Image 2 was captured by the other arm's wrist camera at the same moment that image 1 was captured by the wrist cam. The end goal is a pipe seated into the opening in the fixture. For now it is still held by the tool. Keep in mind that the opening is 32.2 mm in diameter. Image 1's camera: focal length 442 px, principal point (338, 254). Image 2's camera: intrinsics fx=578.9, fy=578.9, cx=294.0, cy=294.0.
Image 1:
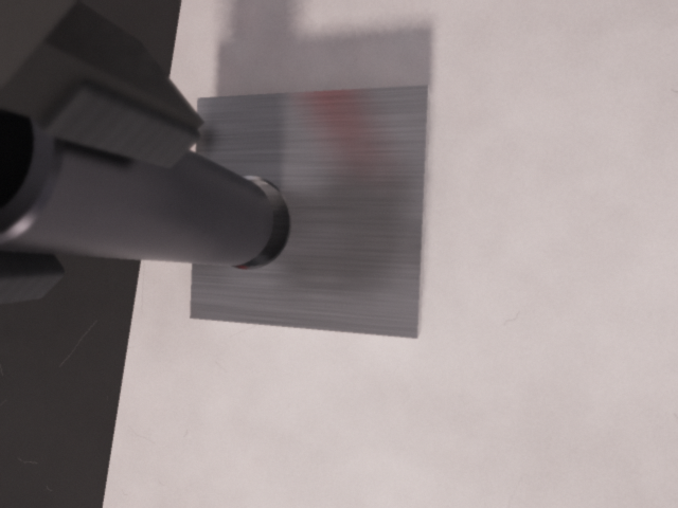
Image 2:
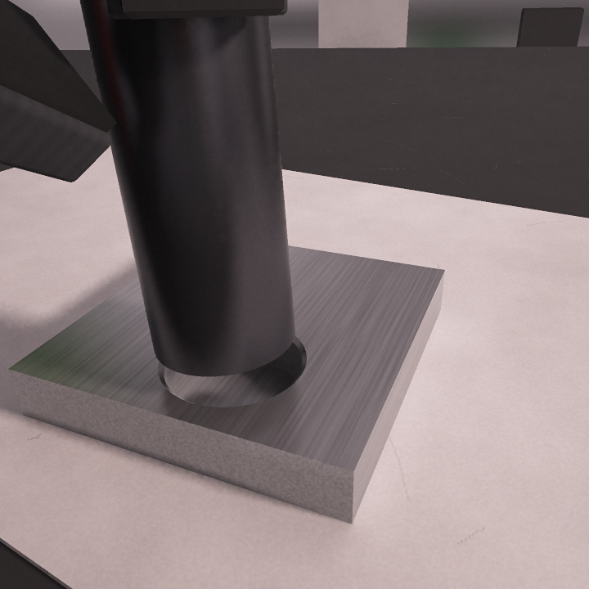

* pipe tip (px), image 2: (225, 336)
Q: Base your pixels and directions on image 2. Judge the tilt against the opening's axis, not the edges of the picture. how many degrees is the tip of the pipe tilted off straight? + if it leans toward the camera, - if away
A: +3°
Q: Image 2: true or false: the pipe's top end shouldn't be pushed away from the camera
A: true
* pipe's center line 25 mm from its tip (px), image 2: (209, 230)
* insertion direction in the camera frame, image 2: [0.03, 0.87, 0.49]
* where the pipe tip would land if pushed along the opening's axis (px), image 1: (241, 222)
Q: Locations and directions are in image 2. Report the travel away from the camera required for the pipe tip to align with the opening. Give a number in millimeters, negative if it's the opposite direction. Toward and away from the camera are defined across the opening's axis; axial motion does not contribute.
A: 2
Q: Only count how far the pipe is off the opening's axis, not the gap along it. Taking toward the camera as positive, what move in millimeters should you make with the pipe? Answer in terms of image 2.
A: -2 mm
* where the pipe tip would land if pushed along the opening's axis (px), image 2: (228, 364)
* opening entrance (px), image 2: (233, 358)
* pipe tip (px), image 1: (231, 221)
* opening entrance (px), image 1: (247, 222)
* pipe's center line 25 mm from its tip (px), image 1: (191, 210)
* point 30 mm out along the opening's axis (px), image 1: (201, 216)
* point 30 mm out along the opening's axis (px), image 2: (221, 240)
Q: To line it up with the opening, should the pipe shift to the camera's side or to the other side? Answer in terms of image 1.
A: the camera's side
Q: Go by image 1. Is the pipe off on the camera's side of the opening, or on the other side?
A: the other side
